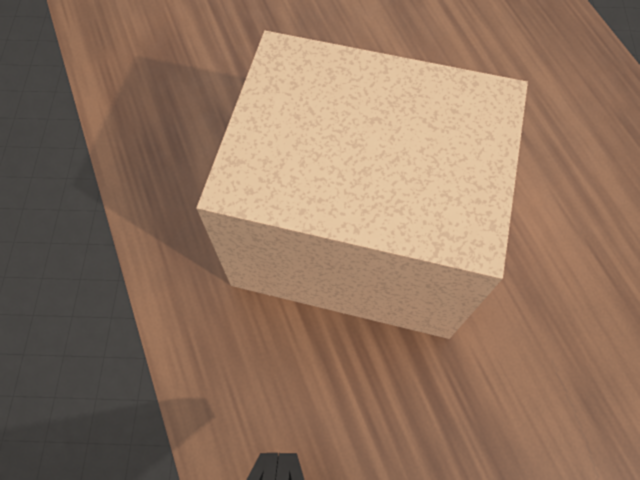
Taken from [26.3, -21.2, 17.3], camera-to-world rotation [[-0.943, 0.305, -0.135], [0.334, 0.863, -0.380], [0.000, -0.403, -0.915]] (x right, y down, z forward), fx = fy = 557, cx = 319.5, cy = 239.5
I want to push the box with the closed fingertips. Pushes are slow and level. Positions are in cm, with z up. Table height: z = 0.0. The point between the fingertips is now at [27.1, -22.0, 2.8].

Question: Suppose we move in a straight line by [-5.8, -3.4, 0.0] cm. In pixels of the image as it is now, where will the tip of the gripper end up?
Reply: [438, 263]

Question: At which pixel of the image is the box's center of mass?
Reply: [363, 194]

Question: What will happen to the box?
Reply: It slides, and turns counterclockwise by about 15° (seen from above).
